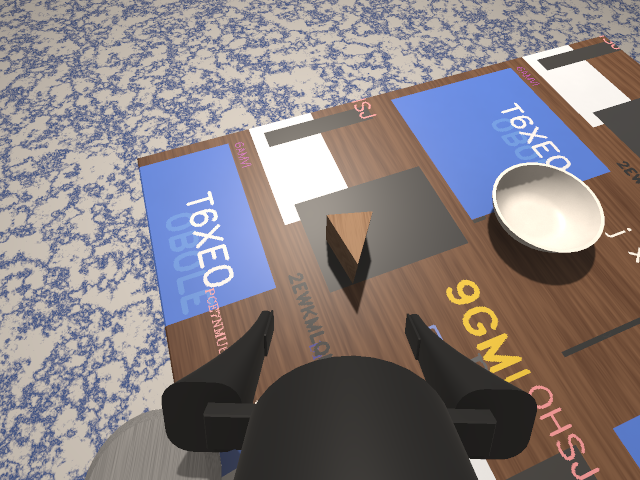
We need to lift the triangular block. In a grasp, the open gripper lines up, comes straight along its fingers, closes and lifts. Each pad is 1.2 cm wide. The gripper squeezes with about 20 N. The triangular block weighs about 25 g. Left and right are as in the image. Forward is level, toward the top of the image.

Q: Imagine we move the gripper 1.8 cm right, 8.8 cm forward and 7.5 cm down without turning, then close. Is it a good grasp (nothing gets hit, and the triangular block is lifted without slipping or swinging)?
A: Yes.

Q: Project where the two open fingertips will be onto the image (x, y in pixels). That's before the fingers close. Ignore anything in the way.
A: (312, 239) and (394, 241)
